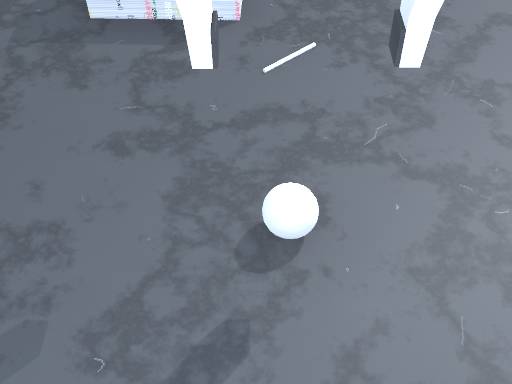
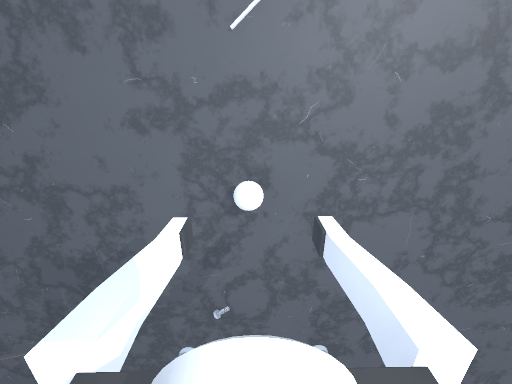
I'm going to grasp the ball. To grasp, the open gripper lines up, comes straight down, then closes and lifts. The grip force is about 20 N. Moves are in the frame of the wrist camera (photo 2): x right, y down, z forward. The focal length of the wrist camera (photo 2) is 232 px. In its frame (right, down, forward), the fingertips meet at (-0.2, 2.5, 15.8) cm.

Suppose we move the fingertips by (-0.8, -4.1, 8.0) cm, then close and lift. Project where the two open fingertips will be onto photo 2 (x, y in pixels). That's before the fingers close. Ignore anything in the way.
(205, 176) and (285, 175)

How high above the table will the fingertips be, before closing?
2.1 cm

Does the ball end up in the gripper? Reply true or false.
false

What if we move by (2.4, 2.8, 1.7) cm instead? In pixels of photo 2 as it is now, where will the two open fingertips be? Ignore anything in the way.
(230, 262) and (338, 261)

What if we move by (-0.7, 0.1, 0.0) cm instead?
(182, 230) and (302, 229)
